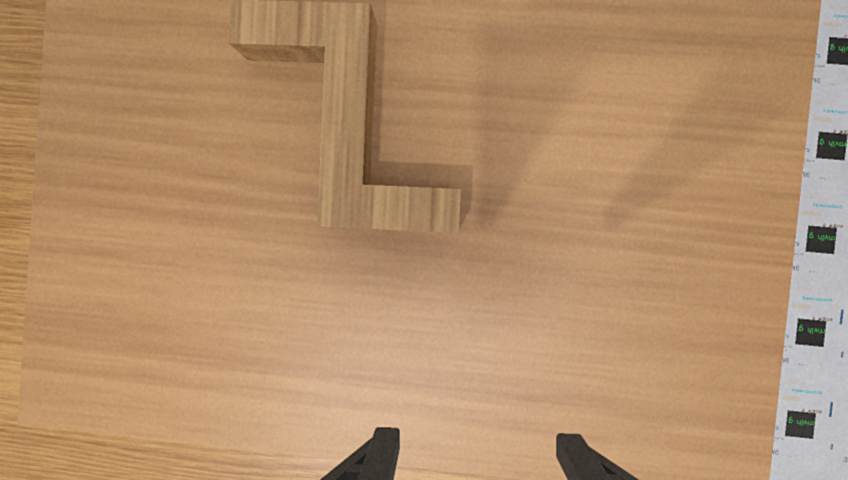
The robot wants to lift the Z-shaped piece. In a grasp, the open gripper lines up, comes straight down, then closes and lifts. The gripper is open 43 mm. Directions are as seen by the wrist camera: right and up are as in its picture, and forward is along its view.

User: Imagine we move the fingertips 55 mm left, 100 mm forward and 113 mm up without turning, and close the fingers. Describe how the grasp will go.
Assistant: It's held firmly, and lifts cleanly.

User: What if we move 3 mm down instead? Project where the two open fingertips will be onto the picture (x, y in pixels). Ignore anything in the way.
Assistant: (400, 451) and (555, 456)

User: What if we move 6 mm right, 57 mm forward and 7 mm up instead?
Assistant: (421, 360) and (528, 363)

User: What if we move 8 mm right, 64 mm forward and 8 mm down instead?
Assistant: (427, 393) and (531, 396)
